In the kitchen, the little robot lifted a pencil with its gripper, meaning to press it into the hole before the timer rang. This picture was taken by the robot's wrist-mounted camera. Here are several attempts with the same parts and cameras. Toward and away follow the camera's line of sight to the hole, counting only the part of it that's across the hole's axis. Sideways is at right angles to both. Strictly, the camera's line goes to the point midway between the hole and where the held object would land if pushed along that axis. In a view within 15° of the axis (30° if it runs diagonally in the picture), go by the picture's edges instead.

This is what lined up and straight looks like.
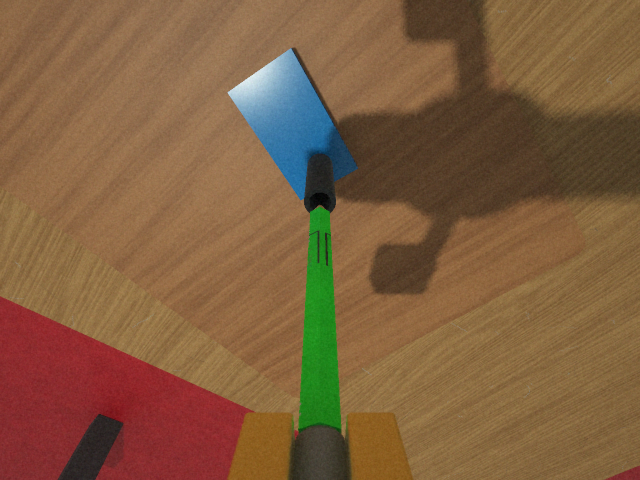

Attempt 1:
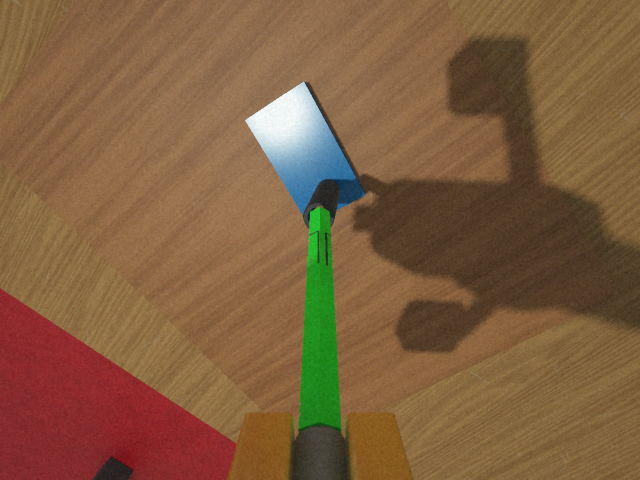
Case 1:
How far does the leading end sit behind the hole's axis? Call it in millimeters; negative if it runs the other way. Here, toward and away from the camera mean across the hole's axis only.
-7
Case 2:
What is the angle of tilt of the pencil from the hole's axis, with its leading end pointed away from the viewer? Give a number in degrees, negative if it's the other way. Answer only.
-6
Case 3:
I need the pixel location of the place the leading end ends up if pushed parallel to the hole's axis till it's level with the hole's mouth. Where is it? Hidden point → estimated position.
(320, 203)

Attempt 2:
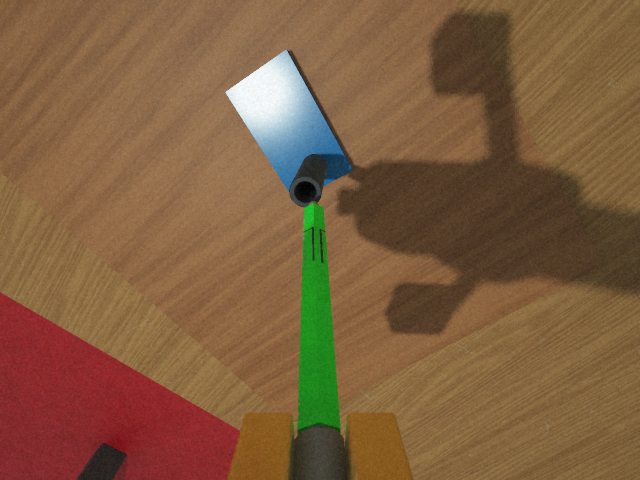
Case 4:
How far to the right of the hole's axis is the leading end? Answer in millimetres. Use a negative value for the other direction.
5
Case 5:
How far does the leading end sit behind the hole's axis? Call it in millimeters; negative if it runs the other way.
2
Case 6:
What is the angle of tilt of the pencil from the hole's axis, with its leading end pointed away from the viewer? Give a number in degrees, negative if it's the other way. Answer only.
-5
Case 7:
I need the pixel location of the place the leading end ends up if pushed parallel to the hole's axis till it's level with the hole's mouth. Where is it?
(314, 199)

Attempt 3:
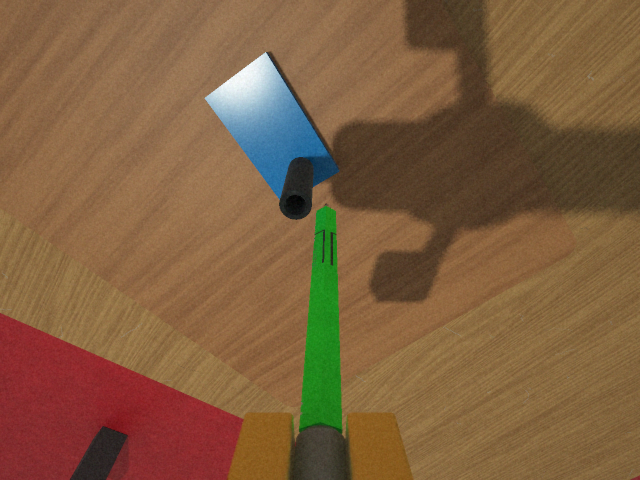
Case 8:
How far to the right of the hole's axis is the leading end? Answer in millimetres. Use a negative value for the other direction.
14
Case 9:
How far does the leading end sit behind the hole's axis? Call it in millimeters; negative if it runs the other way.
-2
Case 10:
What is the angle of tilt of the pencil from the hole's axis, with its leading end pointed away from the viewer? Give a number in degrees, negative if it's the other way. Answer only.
-2
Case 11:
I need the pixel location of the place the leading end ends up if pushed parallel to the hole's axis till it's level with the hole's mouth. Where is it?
(326, 204)

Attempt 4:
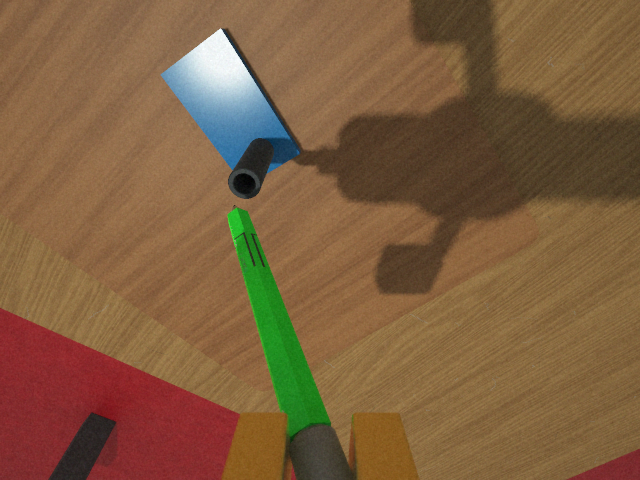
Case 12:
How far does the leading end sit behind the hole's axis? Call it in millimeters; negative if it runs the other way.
6
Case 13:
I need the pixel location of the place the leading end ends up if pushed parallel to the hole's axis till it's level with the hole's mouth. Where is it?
(239, 196)

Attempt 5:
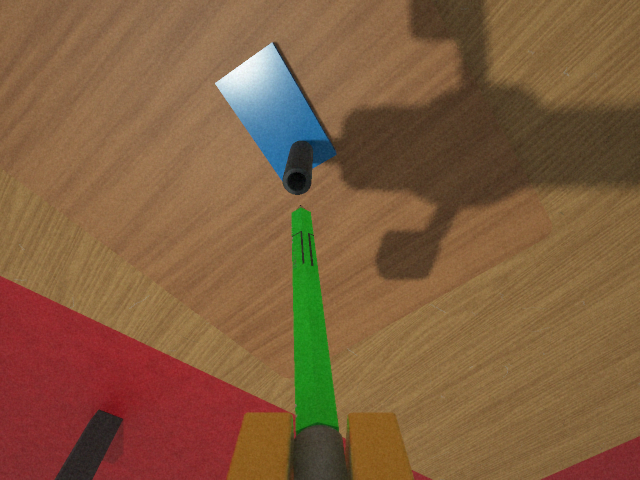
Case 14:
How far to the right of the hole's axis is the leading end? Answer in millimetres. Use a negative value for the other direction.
3
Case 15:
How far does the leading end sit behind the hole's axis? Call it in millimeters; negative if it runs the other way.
2
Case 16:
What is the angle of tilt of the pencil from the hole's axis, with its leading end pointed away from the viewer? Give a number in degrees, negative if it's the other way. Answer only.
1
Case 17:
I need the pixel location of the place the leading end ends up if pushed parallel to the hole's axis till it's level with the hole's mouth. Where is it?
(302, 186)

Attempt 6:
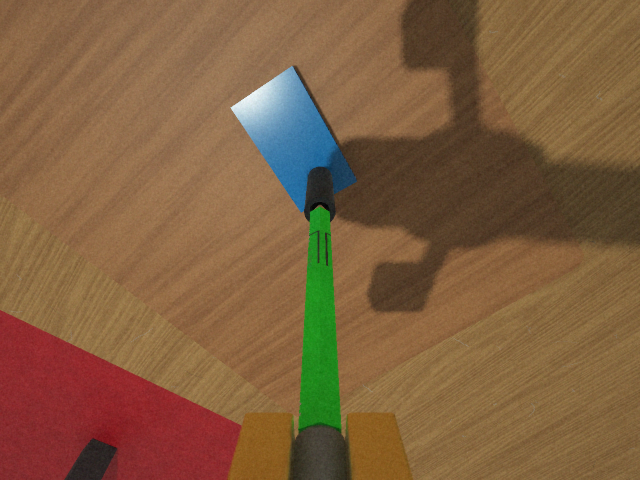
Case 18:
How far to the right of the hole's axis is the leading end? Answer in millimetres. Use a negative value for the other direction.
0
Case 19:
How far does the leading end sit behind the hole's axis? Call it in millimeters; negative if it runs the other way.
-5
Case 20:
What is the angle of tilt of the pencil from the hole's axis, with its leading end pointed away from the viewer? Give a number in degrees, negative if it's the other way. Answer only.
-3
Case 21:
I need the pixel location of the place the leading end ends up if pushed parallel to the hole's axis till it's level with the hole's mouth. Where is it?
(320, 202)

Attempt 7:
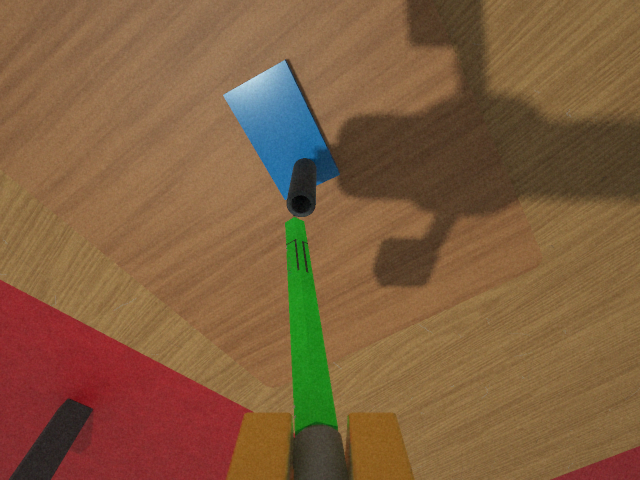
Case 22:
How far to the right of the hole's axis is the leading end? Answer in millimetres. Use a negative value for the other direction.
-3
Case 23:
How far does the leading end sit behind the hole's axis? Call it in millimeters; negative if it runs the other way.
-2
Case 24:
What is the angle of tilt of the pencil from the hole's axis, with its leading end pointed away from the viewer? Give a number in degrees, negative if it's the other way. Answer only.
4
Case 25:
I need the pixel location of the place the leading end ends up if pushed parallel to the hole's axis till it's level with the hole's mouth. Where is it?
(296, 200)
